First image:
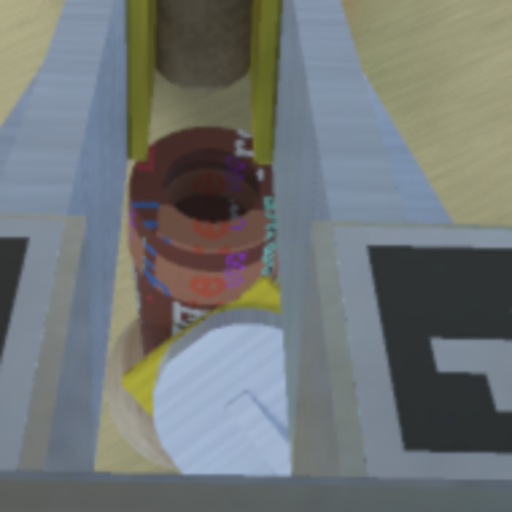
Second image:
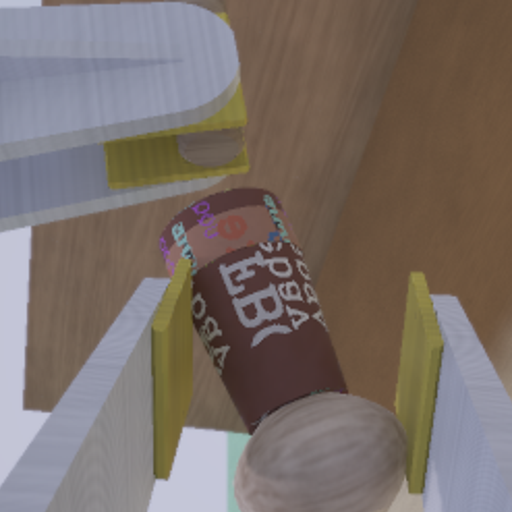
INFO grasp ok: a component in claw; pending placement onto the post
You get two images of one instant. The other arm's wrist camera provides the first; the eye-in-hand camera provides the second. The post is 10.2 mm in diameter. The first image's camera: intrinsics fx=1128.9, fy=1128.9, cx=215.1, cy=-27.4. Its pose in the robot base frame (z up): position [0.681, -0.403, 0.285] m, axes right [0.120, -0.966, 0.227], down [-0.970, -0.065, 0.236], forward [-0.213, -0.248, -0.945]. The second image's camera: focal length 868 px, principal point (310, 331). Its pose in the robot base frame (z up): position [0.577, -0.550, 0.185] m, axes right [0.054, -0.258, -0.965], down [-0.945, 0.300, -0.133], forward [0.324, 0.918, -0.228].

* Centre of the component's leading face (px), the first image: (212, 184)
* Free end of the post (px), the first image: (202, 72)
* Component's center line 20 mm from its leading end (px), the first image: (202, 293)
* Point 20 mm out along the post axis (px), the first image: (198, 226)
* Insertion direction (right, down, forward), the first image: [0.03, -0.92, -0.40]
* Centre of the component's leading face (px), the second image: (220, 225)
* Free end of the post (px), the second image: (212, 150)
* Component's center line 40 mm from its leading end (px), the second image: (326, 478)
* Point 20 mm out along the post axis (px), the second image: (225, 264)
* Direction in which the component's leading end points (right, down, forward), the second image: [-0.38, -0.86, 0.33]
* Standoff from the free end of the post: 14 mm
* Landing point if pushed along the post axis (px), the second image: (210, 145)
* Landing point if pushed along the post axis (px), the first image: (215, 72)
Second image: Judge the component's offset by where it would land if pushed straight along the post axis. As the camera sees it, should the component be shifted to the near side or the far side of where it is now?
the far side
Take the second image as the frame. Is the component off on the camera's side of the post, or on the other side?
the camera's side
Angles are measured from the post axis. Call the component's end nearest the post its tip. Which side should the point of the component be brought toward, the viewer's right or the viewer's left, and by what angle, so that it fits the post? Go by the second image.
The viewer's right, 14°
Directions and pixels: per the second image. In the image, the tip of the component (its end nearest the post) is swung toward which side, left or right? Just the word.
left
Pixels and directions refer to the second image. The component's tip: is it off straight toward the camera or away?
Toward, by 2°.
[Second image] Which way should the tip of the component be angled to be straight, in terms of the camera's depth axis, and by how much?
Away from the camera, 2°
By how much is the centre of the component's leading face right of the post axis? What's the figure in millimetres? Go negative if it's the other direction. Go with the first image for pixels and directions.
1
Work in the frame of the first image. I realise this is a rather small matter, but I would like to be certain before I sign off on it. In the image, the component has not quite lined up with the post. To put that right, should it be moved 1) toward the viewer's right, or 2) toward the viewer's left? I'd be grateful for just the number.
2
